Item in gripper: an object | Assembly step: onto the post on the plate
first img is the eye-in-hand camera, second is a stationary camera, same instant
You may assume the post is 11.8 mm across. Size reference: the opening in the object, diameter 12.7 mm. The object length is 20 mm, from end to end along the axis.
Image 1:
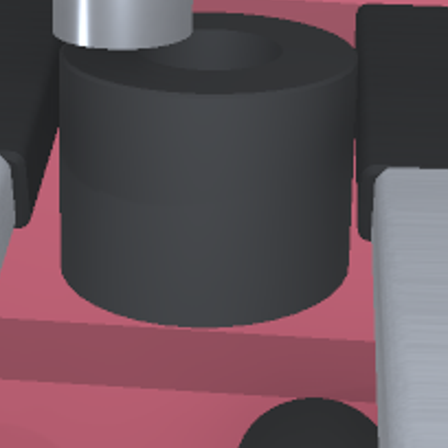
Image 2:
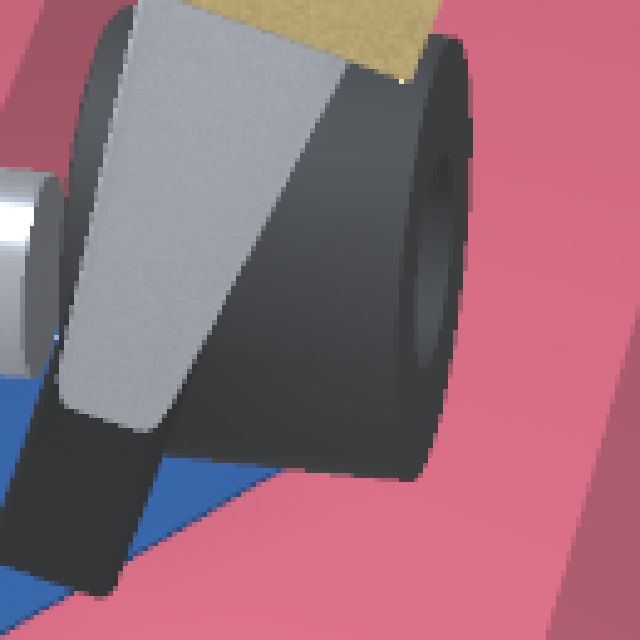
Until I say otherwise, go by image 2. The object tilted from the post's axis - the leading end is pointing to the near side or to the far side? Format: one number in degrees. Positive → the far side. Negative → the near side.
0.0

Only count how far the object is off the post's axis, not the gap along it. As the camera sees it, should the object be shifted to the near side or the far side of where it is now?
the near side

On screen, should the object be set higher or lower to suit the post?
lower
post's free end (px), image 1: (123, 29)
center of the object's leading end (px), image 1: (210, 48)
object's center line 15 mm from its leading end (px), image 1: (206, 210)
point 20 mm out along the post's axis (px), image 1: (121, 248)
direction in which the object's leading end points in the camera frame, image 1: [0.03, -0.98, -0.21]
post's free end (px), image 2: (44, 276)
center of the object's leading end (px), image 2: (105, 227)
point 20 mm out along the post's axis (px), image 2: (385, 311)
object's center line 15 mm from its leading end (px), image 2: (356, 252)
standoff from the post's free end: 0.20 cm
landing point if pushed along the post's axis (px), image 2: (73, 224)
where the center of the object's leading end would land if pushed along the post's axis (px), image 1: (210, 27)

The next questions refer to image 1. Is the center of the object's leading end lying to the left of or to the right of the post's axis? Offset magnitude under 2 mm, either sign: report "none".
right
